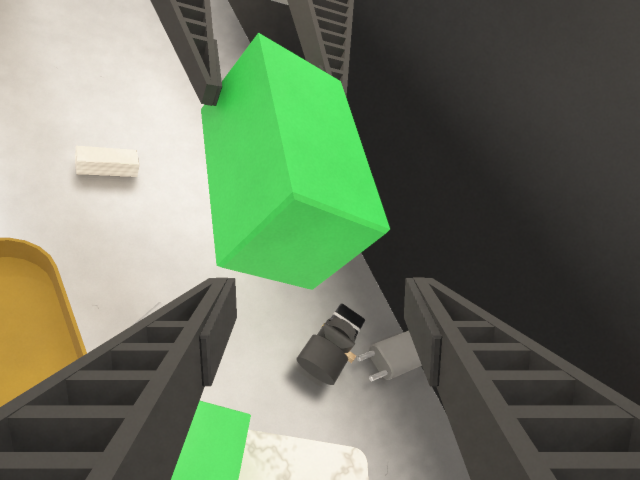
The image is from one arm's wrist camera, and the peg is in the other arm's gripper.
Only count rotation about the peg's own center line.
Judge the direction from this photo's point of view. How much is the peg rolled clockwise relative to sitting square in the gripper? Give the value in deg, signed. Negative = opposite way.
17
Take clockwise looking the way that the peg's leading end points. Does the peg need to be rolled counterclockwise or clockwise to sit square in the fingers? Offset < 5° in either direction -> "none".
clockwise
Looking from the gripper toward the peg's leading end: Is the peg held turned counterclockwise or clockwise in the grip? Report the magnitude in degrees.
17° counterclockwise
